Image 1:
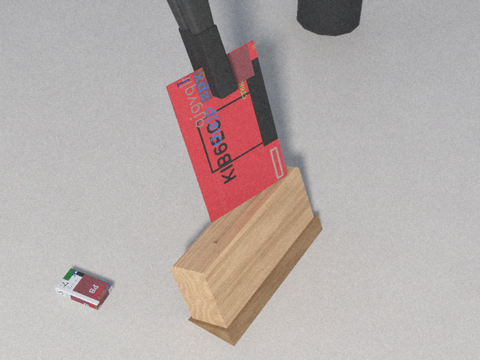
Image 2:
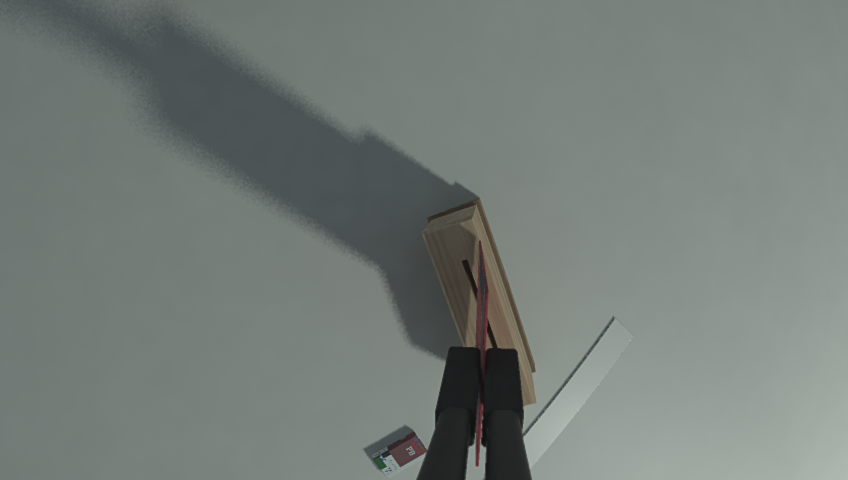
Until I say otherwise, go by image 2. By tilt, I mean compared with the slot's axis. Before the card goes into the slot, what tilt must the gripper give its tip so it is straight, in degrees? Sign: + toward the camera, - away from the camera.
+2°

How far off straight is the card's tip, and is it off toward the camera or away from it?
2°, away from the camera

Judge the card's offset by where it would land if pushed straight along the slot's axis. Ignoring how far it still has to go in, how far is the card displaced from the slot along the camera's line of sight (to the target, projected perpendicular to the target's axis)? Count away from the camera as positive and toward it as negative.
-8.3 mm

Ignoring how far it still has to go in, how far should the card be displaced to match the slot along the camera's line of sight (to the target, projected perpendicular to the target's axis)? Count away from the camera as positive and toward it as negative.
+8.3 mm

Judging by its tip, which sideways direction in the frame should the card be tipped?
Right

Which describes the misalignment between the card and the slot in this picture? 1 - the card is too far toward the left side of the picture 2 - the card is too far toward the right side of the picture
1

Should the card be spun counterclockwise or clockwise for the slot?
Counterclockwise

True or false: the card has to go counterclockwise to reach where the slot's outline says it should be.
True.

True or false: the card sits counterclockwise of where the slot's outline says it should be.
False.
